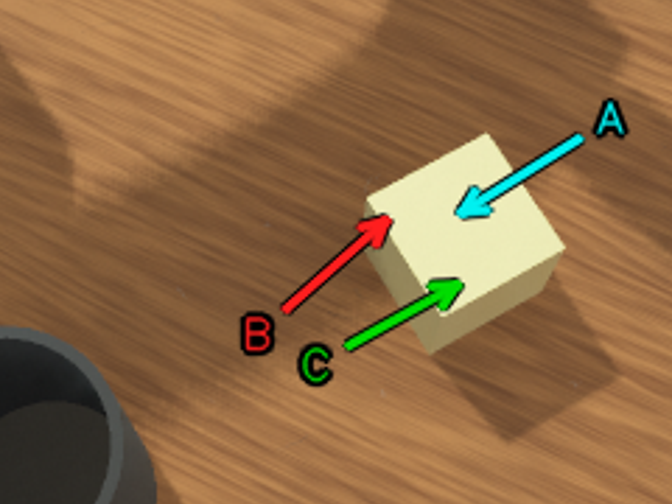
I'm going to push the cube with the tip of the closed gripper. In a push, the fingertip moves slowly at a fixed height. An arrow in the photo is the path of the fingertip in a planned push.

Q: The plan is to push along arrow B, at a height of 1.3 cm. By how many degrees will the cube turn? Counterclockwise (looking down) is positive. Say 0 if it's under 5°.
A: -33
